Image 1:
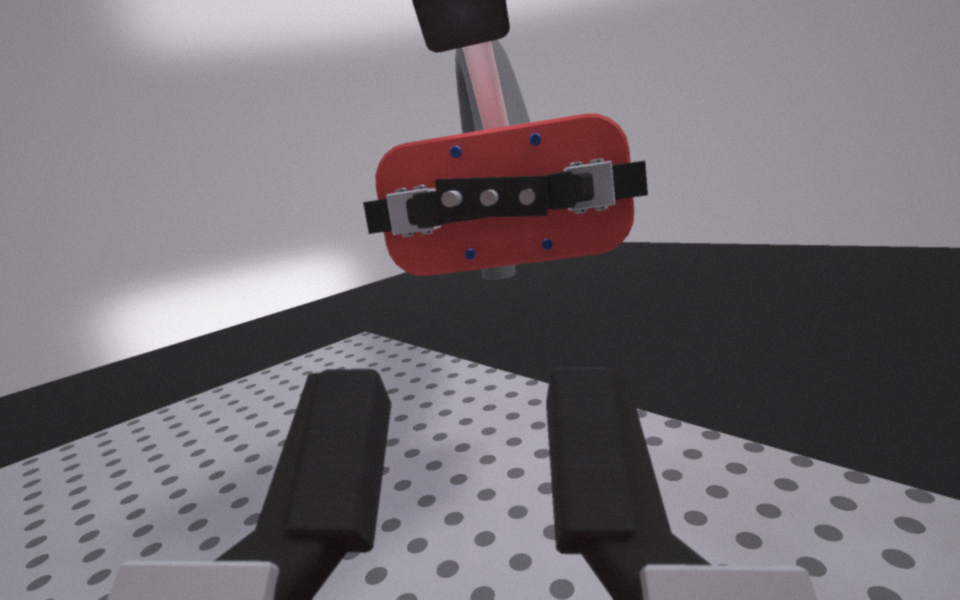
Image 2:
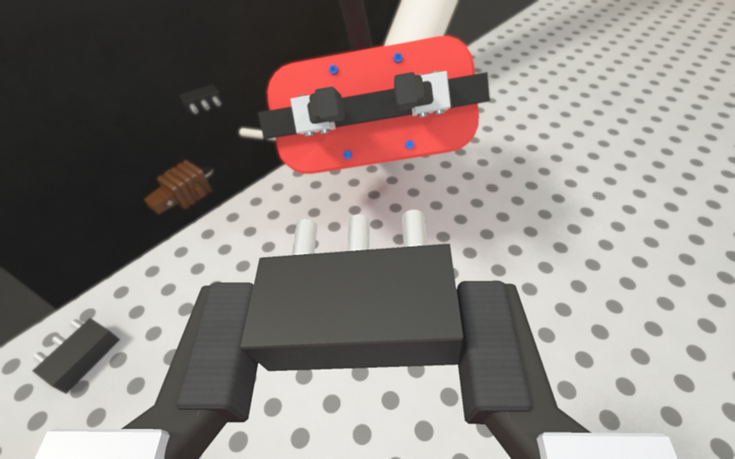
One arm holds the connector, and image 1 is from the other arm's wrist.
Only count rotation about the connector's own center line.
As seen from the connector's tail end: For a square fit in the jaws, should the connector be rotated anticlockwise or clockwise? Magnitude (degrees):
clockwise, 7 degrees
